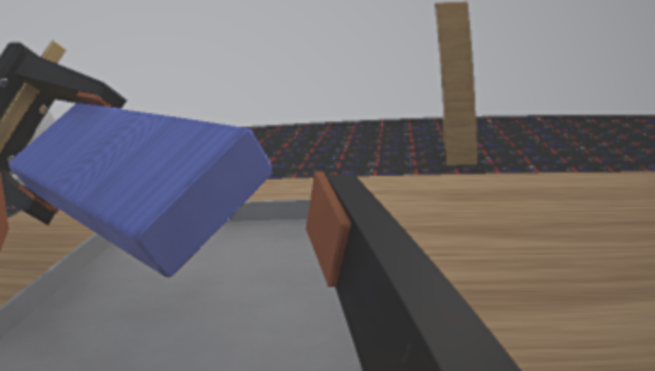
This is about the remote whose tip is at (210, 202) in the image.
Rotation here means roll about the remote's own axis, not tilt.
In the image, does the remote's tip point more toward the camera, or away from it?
Toward
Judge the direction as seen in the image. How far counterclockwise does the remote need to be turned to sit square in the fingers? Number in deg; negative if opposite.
17
